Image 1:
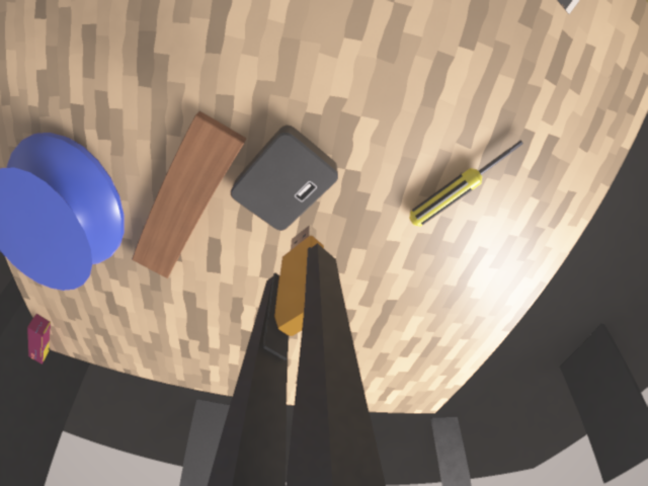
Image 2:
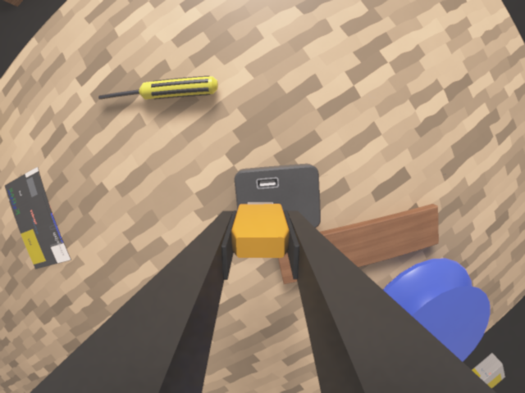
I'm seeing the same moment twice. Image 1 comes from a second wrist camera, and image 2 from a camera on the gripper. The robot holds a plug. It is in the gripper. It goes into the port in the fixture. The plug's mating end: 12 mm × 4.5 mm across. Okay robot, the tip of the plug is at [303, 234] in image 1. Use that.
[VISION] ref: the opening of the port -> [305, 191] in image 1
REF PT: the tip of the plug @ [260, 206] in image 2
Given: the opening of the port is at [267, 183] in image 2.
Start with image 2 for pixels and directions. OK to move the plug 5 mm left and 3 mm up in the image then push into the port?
No. That move goes the wrong way. Roll the plug 5° counterclockwise, as seen from its back end. Move the plug 5 mm right and 3 mm up in the image. Then slide it straight in.
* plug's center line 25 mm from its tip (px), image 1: [301, 271]
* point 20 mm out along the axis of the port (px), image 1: [304, 209]
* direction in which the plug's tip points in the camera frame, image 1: [-0.01, -0.61, 0.79]
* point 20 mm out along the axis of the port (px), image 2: [268, 188]
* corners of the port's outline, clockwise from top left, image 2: [257, 179], [277, 178], [277, 186], [257, 188]
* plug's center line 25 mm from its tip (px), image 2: [260, 221]
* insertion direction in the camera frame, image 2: [-0.01, -0.21, 0.98]
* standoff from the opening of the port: 50 mm
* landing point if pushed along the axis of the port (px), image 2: [260, 188]
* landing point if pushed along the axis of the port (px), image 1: [307, 183]
